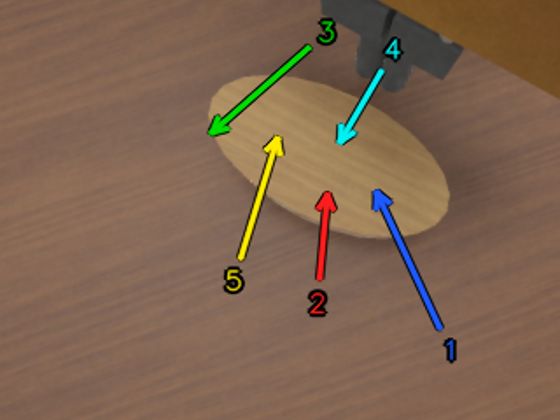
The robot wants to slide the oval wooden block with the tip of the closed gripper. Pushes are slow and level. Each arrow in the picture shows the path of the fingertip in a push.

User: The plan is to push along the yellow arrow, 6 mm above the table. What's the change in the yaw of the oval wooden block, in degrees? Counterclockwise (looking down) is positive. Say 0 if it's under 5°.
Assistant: -31
